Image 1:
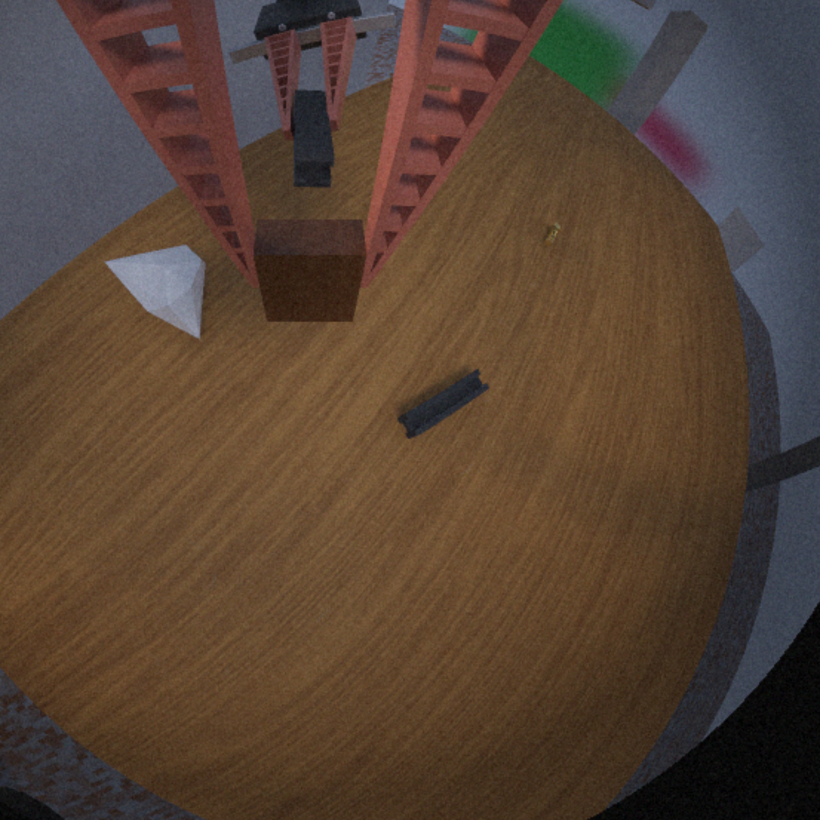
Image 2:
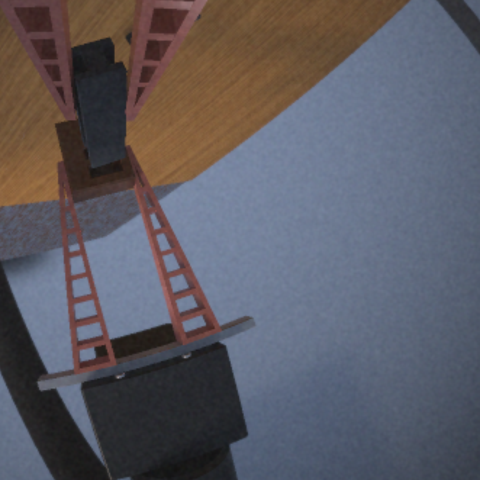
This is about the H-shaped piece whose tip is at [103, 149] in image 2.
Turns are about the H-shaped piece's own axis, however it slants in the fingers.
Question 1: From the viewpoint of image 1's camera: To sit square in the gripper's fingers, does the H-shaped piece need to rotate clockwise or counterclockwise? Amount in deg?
Counterclockwise, 19°
